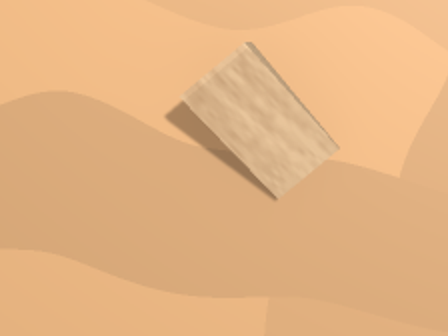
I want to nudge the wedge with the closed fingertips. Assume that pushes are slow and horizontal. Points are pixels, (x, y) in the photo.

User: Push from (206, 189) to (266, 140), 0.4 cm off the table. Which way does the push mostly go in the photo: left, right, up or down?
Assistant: right

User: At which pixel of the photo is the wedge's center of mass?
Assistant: (252, 108)

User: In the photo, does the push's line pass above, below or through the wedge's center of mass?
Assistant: Below it

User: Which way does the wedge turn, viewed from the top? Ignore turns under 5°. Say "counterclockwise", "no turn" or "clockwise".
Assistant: counterclockwise
